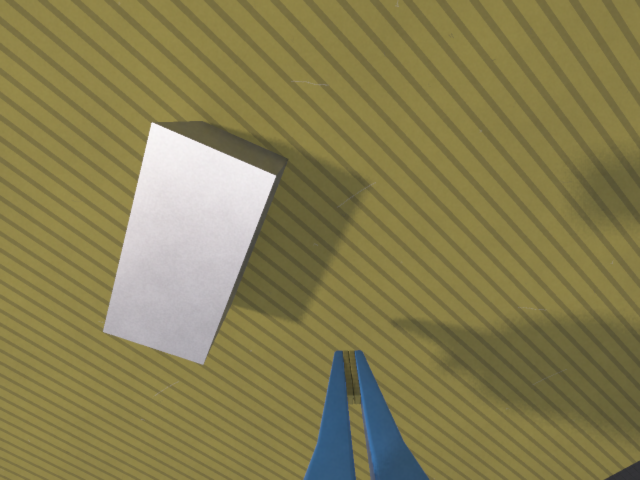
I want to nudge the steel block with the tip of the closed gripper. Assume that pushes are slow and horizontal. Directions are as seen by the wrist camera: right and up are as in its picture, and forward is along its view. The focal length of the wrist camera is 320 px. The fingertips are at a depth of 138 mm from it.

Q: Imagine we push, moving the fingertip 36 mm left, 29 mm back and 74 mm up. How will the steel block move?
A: It slides, and turns counterclockwise by about 15° (seen from above).
